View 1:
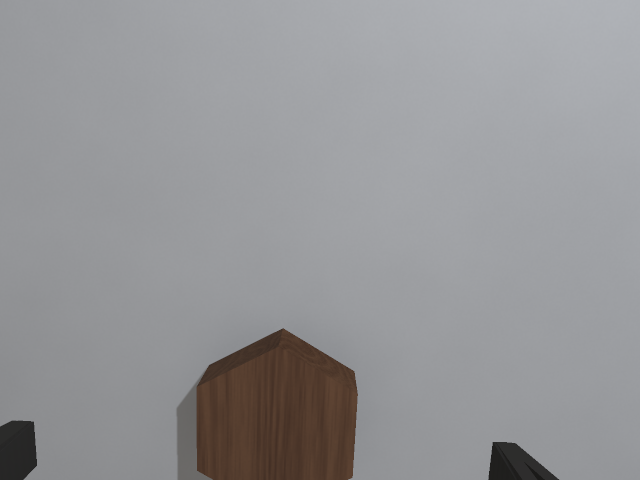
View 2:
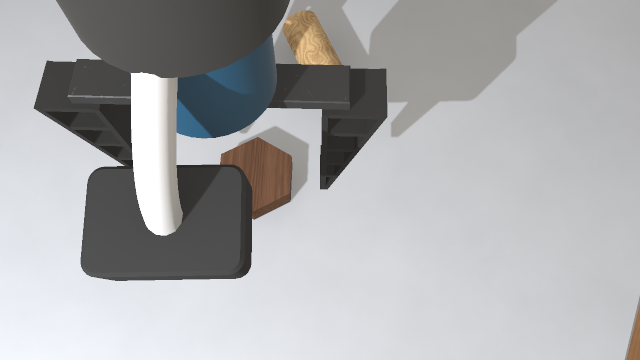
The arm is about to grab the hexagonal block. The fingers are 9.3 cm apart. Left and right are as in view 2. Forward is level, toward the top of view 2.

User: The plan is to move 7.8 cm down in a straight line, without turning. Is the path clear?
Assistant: No.
